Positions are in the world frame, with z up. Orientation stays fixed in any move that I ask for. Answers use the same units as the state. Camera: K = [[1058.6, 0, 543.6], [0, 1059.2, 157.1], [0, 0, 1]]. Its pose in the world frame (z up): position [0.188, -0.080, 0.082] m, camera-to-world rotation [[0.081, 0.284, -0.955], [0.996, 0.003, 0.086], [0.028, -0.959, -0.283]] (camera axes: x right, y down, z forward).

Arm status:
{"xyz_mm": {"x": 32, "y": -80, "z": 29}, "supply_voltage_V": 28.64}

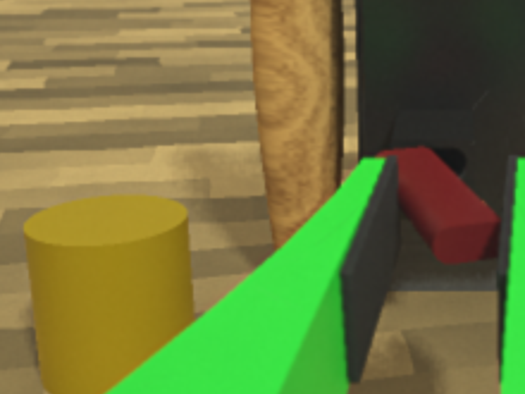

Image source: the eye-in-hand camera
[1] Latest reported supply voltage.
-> 28.64 V
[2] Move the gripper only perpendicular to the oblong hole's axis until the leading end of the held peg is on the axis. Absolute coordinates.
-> {"x": 32, "y": -75, "z": 27}
